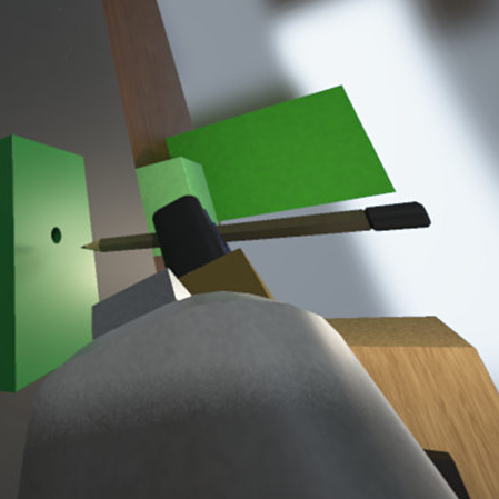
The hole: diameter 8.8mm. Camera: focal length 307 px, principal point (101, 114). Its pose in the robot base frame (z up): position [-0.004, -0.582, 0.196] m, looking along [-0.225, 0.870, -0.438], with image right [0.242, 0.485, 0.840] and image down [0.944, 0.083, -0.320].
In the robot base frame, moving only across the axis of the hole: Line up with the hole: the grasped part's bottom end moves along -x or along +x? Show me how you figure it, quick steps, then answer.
Move toward the bottom of the picture ≈ -8.1 mm, along [0.99, -0.16, 0.00]
Move to the far side ≈ -5.7 mm, along [0.16, 0.99, 0.00]
x: -8.1 × 0.99 + -5.7 × 0.16 = -8.9 mm
So: -x
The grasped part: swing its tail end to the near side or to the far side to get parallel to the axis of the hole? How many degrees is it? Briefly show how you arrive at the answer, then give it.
If it were straight, the grasped part would be seen about 55° from end-on
It's seen about 46° from end-on
Its tail end leans 55 - 46 = 9° to the near side, so its leading end points to the far side
So: far side, 9 degrees
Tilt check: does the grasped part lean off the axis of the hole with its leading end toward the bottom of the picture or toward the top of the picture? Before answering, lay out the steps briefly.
Leading end at (81, 247)
50 mm back along its center line: (163, 239)
If it were straight, that would be at (169, 233)
The difference has a component of 4.5 px toward the bottom of the picture
At about 2.41 px/mm, that's 4.5 / 2.41 = 1.9 mm
Its tail end leans asin(1.9 / 50) = 2° that way, so its leading end points toward the top of the picture
So: up
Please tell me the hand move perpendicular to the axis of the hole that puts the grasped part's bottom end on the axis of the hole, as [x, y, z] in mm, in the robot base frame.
[-9.0, -4.3, 0.0]
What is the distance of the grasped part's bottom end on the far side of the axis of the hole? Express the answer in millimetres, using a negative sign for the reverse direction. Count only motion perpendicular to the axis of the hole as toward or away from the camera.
5.7
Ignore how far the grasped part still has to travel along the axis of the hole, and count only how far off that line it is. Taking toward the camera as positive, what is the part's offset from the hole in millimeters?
-5.7 mm
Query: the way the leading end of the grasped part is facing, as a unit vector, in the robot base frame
[-0.01, 0.15, -0.99]
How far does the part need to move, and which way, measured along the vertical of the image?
8.1 mm toward the top
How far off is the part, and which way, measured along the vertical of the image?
8.1 mm toward the bottom
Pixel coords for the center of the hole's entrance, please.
(56, 235)
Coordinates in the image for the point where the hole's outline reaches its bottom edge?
(57, 243)
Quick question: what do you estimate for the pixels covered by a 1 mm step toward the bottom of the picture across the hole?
2.0
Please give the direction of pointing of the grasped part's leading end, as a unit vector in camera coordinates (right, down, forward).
[-0.76, 0.32, 0.57]
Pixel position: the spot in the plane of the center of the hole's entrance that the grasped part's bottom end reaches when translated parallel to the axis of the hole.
(64, 250)
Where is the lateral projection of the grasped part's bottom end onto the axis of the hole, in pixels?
(73, 232)
